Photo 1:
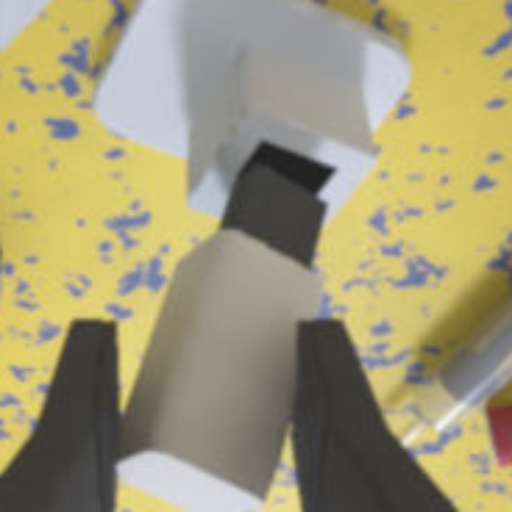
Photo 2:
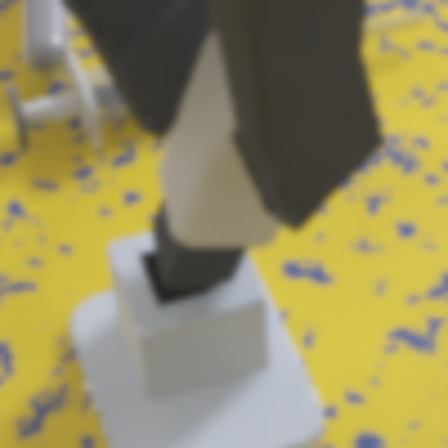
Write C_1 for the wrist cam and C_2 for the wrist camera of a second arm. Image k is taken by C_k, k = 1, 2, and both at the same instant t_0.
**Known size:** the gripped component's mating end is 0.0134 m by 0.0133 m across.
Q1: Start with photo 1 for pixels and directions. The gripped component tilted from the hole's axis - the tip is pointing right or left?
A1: right

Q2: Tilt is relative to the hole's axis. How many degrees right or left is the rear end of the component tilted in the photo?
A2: 17° left.

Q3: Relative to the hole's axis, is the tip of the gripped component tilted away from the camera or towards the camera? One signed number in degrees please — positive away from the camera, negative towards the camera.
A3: -11

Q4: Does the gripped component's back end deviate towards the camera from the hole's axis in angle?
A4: no

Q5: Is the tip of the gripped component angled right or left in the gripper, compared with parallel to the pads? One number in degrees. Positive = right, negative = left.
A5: 17

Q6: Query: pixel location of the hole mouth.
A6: x=279, y=183

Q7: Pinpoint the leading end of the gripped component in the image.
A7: x=272, y=198

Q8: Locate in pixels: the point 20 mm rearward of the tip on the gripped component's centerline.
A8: x=240, y=303

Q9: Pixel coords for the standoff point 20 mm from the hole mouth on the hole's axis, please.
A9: x=286, y=273

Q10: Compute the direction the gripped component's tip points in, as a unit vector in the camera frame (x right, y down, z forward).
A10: [0.29, -0.80, 0.53]

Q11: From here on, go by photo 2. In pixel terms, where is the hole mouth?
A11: x=185, y=270

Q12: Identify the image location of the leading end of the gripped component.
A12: x=192, y=259

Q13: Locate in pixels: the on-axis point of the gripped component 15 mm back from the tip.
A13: x=216, y=203

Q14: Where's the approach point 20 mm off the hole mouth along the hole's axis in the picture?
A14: x=176, y=186

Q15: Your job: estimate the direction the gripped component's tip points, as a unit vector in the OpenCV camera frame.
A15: [-0.39, 0.61, 0.69]

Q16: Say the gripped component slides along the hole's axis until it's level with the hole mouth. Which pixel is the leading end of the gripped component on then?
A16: x=193, y=271

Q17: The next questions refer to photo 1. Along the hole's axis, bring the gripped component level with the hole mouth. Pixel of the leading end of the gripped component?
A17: x=271, y=187
